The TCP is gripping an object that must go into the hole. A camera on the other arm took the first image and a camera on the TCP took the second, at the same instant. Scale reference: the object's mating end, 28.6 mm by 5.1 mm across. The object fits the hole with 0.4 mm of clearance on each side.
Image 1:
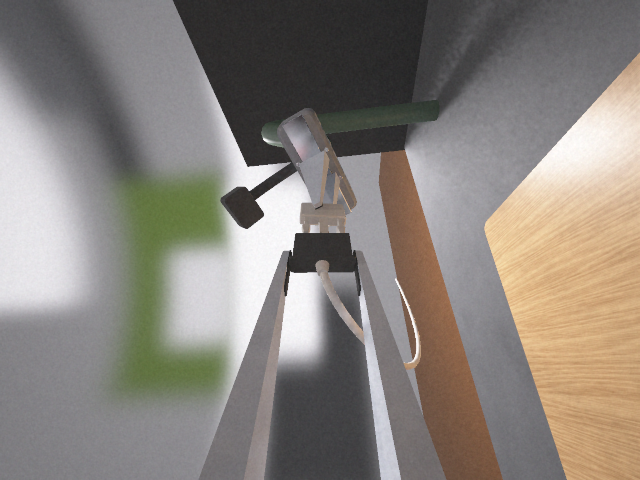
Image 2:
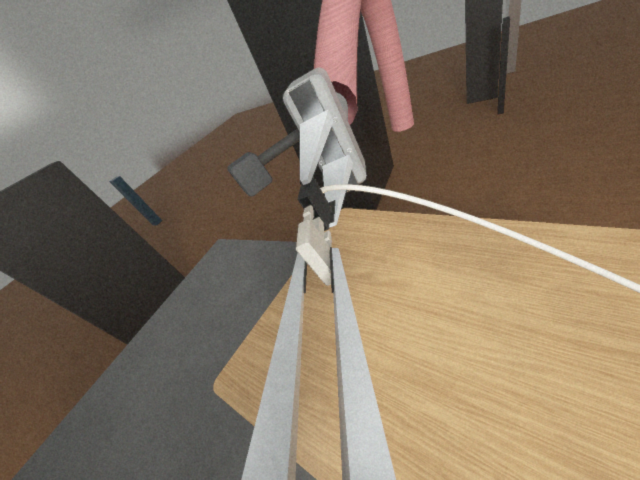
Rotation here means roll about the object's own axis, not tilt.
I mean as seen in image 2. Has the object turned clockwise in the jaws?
no
